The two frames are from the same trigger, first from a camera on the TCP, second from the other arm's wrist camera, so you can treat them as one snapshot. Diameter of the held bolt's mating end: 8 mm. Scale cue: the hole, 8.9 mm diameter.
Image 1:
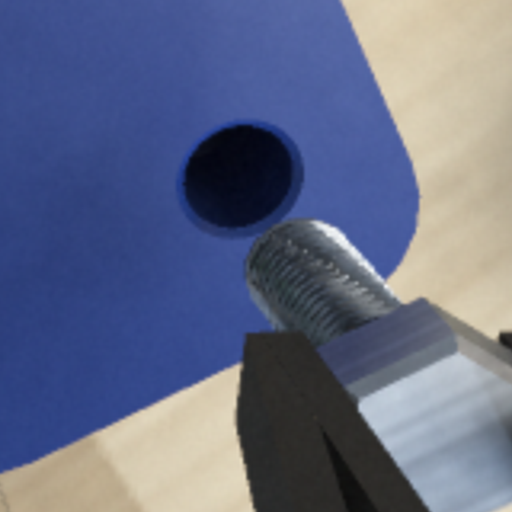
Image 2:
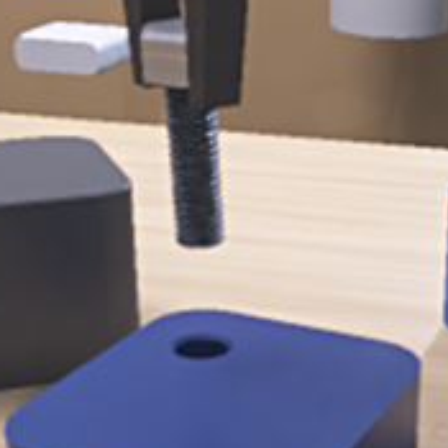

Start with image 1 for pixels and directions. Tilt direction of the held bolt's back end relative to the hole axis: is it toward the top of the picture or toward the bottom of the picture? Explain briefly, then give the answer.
Leading end at (296, 266)
30 mm back along its center line: (426, 428)
If it were straight, that would be at (424, 445)
The difference has a component of 17.0 px toward the top of the picture
At about 14.68 px/mm, that's 17.0 / 14.68 = 1.2 mm
Its back end leans asin(1.2 / 30) = 2° that way, so its leading end points toward the bottom of the picture
Answer: Up

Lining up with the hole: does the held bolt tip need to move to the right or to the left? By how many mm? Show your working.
Leading end at (296, 266), hole at (240, 179)
Gap along the axis ≈ 17.9 mm
Pushed straight in, it lands at (237, 183)
Its miss has a component of 2.2 px to the left
Scale that way ≈ 12.36 px/mm
Offset = 2.2 / 12.36 = 0.2 mm
Answer: Right, 0.2 mm
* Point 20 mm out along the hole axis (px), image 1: (307, 272)
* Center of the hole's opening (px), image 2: (201, 346)
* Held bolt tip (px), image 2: (200, 241)
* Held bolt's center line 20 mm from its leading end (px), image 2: (191, 115)
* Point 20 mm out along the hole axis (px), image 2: (197, 228)
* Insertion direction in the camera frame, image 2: [-0.04, 0.91, 0.41]
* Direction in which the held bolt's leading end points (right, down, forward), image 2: [-0.01, 0.90, 0.44]
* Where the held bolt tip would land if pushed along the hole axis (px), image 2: (203, 345)

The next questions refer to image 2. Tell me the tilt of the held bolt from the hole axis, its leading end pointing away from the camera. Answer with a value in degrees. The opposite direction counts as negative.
+1
